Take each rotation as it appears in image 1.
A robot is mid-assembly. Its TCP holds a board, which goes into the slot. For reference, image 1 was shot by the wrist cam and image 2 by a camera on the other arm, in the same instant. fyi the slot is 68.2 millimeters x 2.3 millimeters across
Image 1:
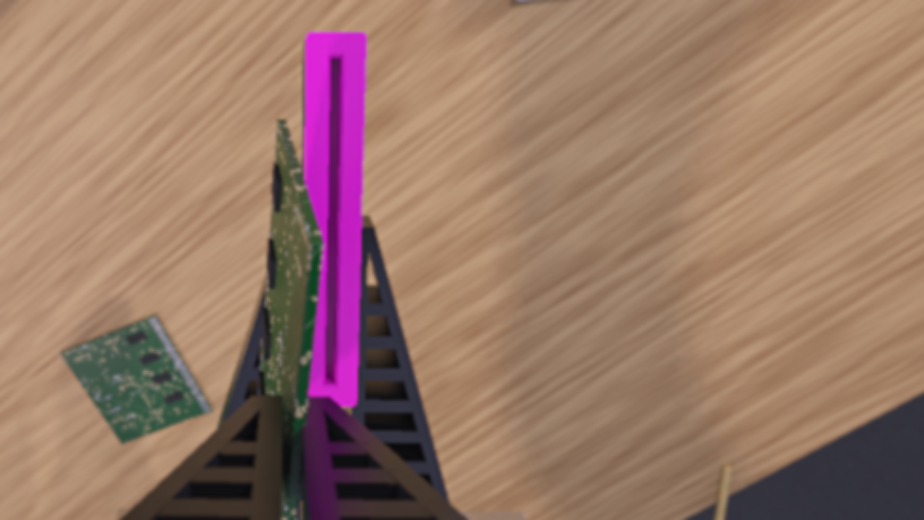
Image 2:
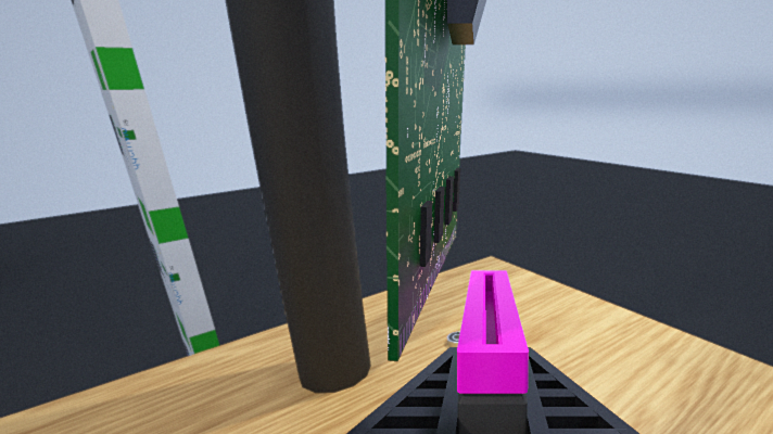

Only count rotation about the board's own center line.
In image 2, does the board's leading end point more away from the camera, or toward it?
Away
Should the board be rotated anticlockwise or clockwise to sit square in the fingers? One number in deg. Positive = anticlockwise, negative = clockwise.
4
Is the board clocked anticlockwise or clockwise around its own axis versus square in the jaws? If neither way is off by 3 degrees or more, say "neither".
Clockwise
